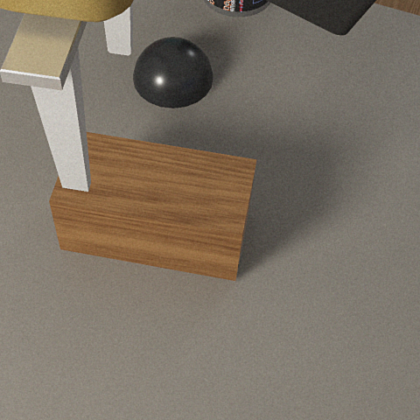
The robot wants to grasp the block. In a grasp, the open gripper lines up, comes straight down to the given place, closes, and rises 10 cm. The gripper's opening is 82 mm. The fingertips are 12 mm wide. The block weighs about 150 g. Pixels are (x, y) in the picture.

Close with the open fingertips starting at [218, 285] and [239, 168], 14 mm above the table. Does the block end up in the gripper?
Yes.
